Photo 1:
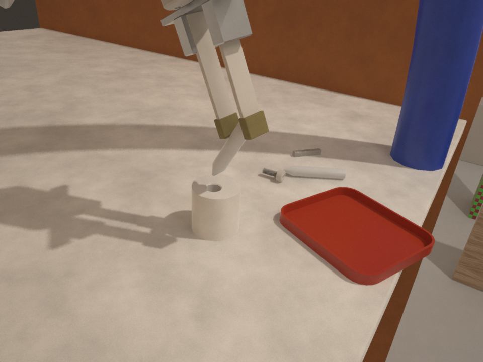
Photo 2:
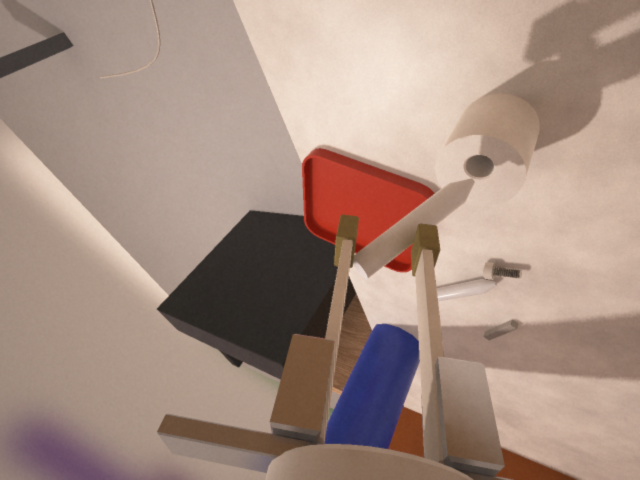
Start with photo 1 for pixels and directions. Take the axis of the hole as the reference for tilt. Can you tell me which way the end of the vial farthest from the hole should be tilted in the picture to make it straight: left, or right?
Left
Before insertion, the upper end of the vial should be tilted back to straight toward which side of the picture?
Left
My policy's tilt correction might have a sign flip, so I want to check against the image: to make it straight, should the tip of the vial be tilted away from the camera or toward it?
The tip should be tilted toward the camera.
